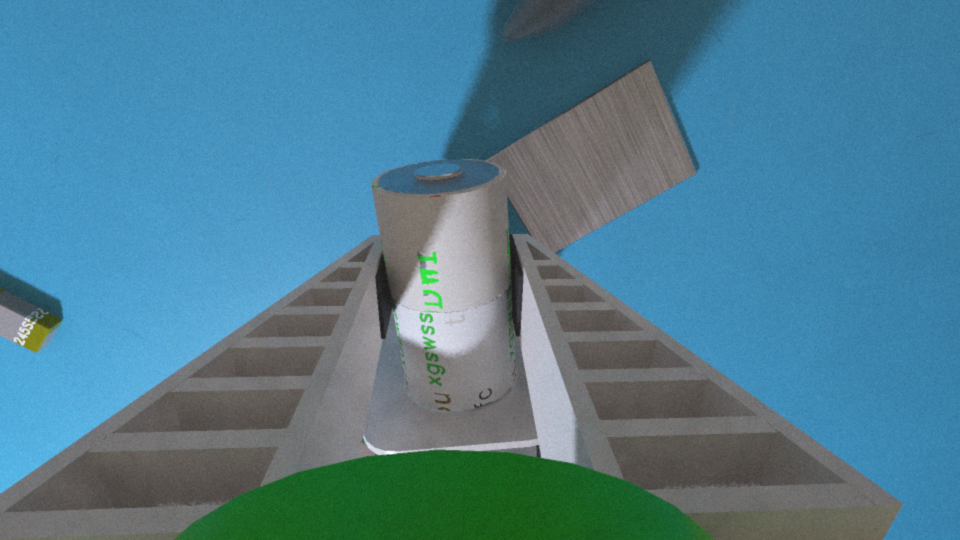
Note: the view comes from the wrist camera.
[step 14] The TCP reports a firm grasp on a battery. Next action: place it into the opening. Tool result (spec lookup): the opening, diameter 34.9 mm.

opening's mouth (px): (461, 372)
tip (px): (461, 373)
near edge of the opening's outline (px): (465, 412)
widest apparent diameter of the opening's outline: 116 px
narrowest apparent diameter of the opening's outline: 72 px
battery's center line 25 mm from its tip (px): (452, 301)
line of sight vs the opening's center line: 52°
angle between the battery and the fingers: 90°
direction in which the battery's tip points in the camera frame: [0.07, 0.89, 0.44]

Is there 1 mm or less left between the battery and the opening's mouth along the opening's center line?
yes
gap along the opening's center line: 0 mm
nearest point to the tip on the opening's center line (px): (461, 372)
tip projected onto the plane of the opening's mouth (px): (461, 374)

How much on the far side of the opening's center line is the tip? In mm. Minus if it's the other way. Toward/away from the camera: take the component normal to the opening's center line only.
-1

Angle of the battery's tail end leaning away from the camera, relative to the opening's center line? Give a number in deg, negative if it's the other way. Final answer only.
0

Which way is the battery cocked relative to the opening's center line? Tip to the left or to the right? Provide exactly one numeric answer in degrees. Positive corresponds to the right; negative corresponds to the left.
0

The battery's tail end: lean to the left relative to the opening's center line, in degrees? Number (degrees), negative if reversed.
0
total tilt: 0°
